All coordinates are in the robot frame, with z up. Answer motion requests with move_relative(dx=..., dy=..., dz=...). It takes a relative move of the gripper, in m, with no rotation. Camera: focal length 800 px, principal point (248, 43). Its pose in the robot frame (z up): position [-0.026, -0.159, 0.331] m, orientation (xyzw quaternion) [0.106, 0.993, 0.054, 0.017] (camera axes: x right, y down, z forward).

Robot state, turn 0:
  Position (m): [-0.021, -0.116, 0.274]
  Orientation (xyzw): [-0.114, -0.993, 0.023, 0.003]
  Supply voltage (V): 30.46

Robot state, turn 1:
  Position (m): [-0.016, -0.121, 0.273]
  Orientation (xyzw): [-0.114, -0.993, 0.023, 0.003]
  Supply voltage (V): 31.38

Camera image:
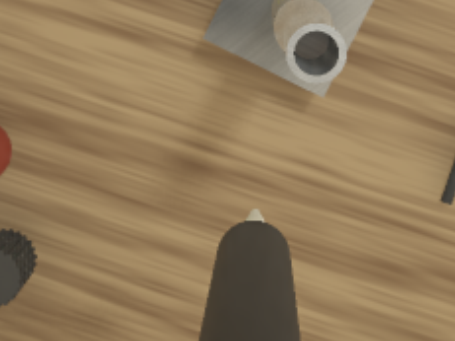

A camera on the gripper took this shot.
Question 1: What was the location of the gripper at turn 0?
[-0.021, -0.116, 0.274]
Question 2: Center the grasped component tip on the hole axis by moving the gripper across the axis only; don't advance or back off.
move_relative(dx=-0.017, dy=-0.023, dz=0.000)
